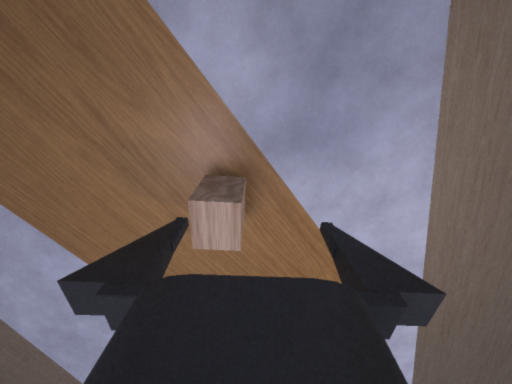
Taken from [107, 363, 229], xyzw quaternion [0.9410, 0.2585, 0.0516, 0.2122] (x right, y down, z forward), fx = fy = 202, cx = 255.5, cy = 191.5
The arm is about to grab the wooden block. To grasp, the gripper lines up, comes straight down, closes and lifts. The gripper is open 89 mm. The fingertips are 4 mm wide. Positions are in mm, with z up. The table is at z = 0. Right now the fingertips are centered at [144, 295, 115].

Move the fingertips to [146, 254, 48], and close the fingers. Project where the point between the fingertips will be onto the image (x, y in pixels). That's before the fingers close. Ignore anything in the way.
[237, 216]

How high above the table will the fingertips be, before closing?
48 mm

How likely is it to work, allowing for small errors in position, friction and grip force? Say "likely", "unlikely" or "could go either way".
could go either way
